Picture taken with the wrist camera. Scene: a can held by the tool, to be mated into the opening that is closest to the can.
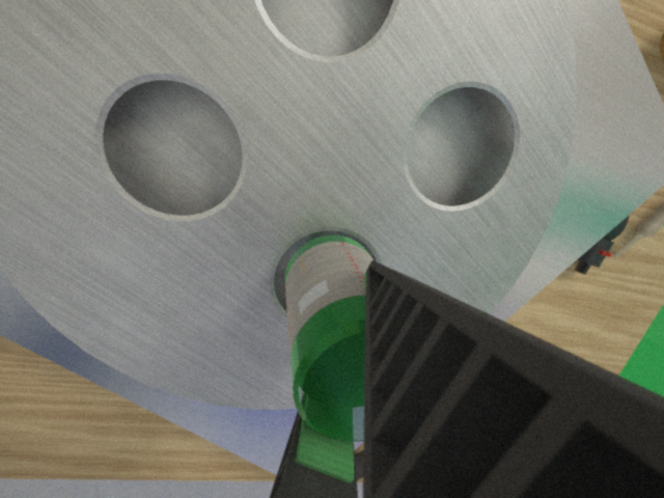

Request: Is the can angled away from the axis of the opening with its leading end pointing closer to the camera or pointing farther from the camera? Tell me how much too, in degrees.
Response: 0°
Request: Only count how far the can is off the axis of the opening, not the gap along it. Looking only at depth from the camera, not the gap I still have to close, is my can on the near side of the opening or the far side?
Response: It's on the near side.
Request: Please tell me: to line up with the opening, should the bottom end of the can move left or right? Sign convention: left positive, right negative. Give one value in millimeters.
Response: 2
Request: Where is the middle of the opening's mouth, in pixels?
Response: [327, 281]
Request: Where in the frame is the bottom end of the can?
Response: [329, 276]
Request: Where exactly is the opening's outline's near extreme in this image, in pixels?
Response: [311, 234]
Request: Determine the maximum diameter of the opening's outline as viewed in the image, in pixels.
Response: 106
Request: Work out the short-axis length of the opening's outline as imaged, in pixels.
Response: 94
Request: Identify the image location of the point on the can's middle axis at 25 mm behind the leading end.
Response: [340, 304]
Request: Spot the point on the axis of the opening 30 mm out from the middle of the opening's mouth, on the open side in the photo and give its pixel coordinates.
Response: [339, 316]
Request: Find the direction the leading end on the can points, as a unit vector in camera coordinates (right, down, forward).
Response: [-0.16, -0.35, 0.92]
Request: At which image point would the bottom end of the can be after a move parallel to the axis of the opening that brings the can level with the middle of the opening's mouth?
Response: [328, 271]
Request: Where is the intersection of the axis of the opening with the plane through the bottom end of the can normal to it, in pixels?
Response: [329, 286]
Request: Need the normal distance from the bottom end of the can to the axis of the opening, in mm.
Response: 5
